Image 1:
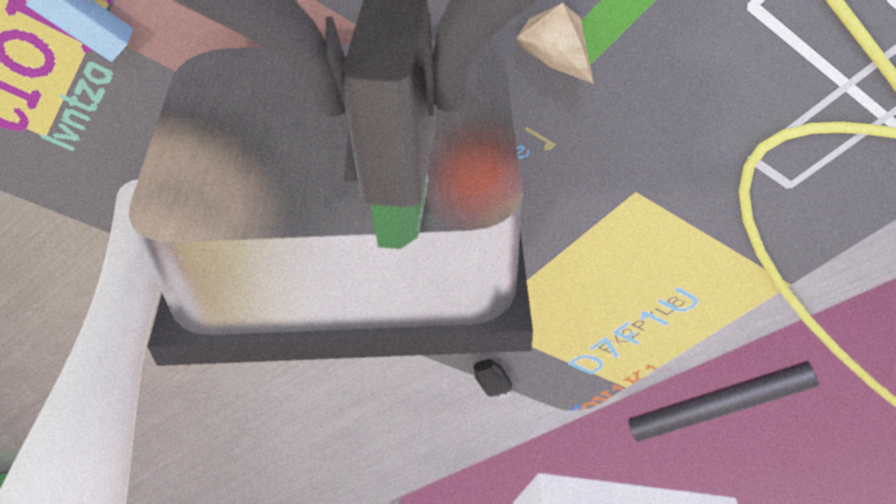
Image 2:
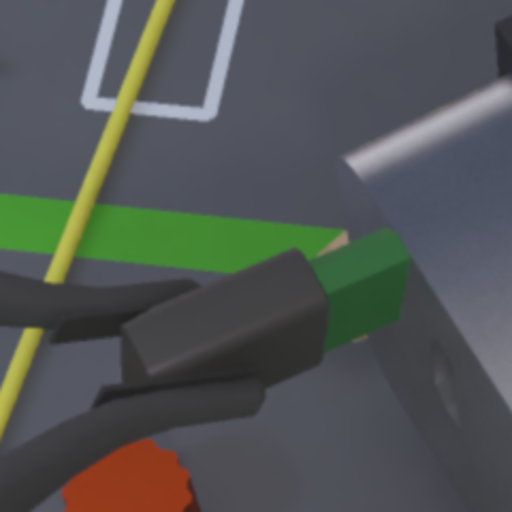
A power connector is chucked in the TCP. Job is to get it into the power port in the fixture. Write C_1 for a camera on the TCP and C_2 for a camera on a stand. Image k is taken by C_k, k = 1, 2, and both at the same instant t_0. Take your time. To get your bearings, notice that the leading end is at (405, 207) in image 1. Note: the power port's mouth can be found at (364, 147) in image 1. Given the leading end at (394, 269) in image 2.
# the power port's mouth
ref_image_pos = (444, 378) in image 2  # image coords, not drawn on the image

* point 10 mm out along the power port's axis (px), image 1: (359, 113)
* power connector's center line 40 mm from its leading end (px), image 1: (389, 60)
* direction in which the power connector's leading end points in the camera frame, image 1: [0.02, 0.59, 0.81]
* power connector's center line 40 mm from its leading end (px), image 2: (171, 366)
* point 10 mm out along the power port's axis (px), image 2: (392, 405)
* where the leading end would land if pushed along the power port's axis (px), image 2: (406, 263)
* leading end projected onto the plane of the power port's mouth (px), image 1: (405, 214)
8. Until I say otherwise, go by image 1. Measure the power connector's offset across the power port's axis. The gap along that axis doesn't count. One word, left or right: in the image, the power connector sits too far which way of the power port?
right
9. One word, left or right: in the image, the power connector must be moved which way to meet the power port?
left
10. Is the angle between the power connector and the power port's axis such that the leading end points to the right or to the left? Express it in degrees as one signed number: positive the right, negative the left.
1
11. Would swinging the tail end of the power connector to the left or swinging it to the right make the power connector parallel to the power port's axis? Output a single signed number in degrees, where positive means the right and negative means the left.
1
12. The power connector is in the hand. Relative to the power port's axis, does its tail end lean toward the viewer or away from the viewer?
toward
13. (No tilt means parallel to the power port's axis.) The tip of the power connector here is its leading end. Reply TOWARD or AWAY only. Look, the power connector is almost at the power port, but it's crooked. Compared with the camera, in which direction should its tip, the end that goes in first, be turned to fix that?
TOWARD
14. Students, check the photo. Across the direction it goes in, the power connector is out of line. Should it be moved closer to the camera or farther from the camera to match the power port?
Farther
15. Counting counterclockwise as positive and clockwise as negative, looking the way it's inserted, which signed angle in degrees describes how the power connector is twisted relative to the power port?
-9°
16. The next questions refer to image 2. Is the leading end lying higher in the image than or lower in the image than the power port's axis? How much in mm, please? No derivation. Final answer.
higher, 20 mm
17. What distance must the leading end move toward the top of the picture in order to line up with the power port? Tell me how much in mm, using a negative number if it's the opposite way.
-20
